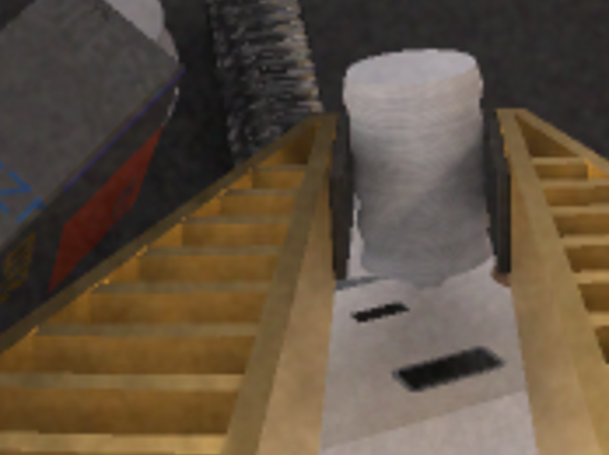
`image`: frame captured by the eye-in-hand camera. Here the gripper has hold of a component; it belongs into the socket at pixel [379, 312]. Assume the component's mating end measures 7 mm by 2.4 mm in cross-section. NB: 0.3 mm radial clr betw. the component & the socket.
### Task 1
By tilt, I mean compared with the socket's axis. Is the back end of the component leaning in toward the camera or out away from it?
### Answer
toward

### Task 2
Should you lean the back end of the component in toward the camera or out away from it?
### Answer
away

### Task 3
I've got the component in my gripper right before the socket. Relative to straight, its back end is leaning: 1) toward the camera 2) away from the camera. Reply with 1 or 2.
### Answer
1

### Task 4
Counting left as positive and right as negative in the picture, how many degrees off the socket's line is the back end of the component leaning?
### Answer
2.9°

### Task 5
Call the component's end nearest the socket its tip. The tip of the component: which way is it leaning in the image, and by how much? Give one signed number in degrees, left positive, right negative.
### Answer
-2.9°

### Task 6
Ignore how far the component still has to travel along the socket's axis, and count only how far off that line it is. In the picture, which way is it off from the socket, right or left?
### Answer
right

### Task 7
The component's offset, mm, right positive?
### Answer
7 mm

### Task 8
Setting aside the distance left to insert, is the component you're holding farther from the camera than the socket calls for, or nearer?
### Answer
Farther
